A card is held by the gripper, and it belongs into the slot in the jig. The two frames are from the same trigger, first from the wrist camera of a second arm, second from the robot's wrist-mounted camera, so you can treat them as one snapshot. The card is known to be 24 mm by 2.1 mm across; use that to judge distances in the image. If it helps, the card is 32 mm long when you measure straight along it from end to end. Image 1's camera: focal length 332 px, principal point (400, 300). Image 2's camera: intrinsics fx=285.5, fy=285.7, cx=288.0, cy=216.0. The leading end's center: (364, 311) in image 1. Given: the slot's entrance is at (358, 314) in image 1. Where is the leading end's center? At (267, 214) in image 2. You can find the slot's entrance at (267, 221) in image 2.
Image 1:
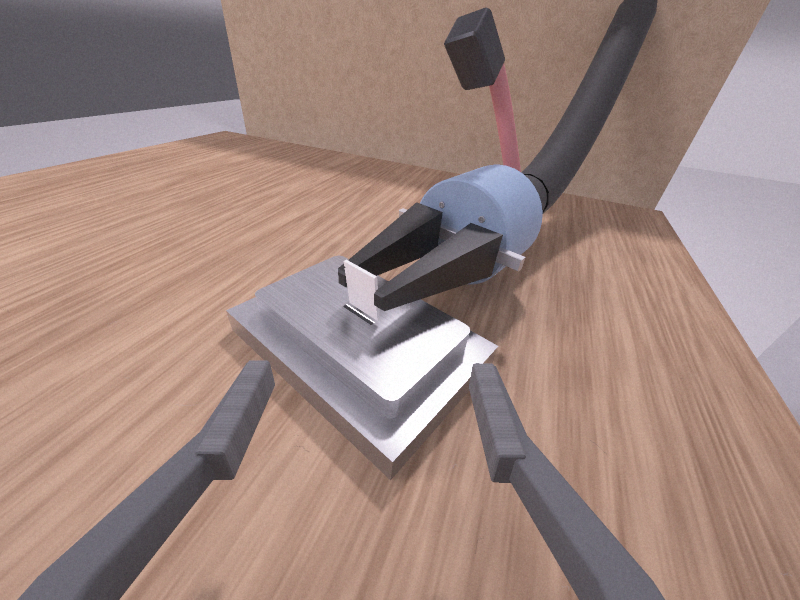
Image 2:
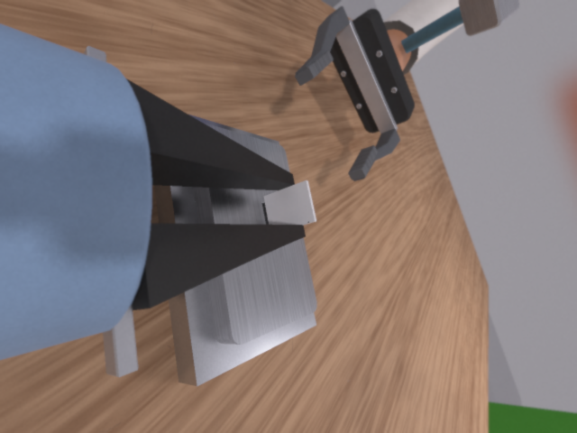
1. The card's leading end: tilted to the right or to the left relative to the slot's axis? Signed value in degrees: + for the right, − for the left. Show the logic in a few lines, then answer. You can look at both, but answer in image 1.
Leading end at (364, 311)
30 mm back along its center line: (360, 271)
If it were straight, that would be at (364, 269)
The difference has a component of 4.5 px to the left
At about 1.83 px/mm, that's 4.5 / 1.83 = 2.5 mm
Its rear end leans asin(2.5 / 30) = 5° that way, so its leading end points to the right
So: 5

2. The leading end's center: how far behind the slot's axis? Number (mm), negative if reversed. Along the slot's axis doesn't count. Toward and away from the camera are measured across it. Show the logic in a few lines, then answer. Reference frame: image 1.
Image 1: leading end at (364, 311), slot at (358, 314)
Image 2: leading end at (267, 214), slot at (267, 221)
Let g be the gap along the axis, d the offset away from image 1's camera, and s the offset to the right in image 1
s ≈ 3.7 mm
In image 1 it looks 1.9 mm out along the axis: 0.77 g + 0.64 d - 0.01 s = 1.9
In image 2 it looks 1.8 mm out along the axis: 0.73 g - 0.57 d - 0.38 s = 1.8
Solving: g = 3.5 mm, d = -1.2 mm
So: -1.2
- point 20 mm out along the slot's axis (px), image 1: (358, 287)
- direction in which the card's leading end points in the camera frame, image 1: [0.01, 0.74, 0.67]
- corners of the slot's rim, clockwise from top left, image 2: (262, 202), (265, 203), (272, 240), (269, 240)
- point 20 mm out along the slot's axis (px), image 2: (290, 213)
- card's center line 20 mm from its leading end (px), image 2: (294, 206)
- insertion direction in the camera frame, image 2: [-0.74, 0.25, 0.62]
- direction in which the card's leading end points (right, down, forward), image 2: [-0.81, 0.25, 0.54]
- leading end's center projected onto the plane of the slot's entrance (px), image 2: (264, 216)
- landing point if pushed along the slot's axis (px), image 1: (364, 315)
